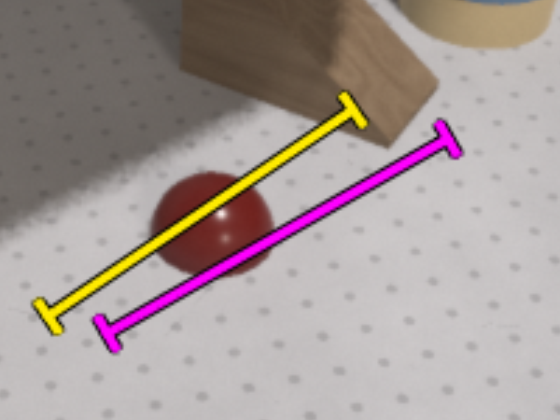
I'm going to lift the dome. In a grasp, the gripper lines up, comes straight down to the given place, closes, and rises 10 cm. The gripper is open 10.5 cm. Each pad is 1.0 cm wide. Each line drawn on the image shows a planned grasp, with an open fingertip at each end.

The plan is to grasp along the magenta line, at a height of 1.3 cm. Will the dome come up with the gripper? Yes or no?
No
